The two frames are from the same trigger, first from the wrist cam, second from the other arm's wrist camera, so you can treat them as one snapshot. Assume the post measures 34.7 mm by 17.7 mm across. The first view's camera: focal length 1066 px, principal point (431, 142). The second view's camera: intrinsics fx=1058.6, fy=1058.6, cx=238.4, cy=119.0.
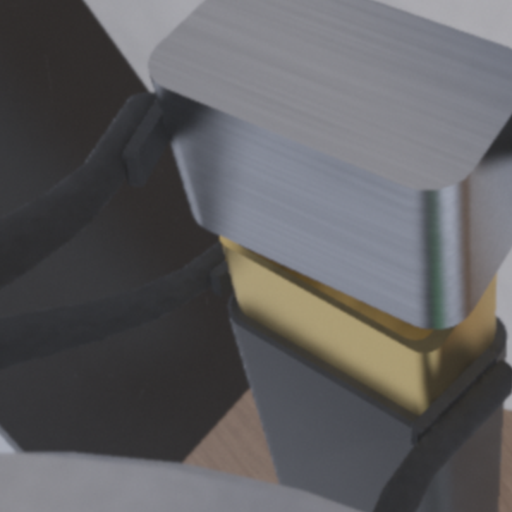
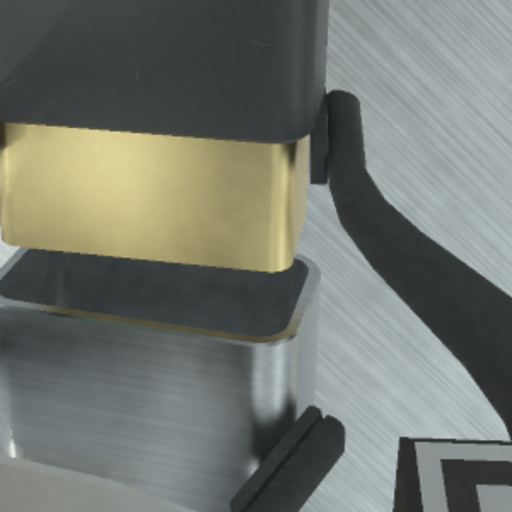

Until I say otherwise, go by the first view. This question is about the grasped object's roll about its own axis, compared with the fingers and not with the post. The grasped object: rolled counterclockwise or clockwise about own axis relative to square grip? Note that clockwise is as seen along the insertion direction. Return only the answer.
Clockwise
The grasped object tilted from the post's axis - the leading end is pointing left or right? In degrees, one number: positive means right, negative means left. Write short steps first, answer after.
Leading end at (356, 211)
20 mm back along its center line: (342, 100)
If it were straight, that would be at (342, 99)
The difference has a component of 0.9 px left
At about 8.97 px/mm, that's 0.9 / 8.97 = 0.1 mm
Its back end leans asin(0.1 / 20) = 0° that way
Final answer: 0
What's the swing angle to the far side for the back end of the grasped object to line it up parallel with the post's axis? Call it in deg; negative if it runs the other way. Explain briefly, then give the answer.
Leading end at (356, 211)
20 mm back along its center line: (342, 100)
If it were straight, that would be at (342, 99)
The difference has a component of 0.7 px to the near side
At about 6.3 px/mm, that's 0.7 / 6.3 = 0.1 mm
Its back end leans asin(0.1 / 20) = 0° that way
Final answer: 0
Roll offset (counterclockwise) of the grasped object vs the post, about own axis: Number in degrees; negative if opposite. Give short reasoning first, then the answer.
Across its leading end, its midline runs from (229, 157) to (497, 272)
Matched to the post, that would run from (236, 150) to (492, 280)
So it's rolled about 4° counterclockwise
Final answer: +4
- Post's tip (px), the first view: (356, 248)
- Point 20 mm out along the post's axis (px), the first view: (343, 146)
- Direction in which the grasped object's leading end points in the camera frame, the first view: [0.03, 0.67, 0.74]
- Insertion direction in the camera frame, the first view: [0.03, 0.68, 0.74]
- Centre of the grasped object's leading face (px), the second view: (155, 277)
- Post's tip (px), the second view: (157, 223)
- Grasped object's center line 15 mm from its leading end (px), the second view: (157, 378)
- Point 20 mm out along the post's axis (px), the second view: (160, 362)
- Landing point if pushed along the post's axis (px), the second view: (154, 222)
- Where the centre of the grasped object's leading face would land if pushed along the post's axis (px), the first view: (361, 248)
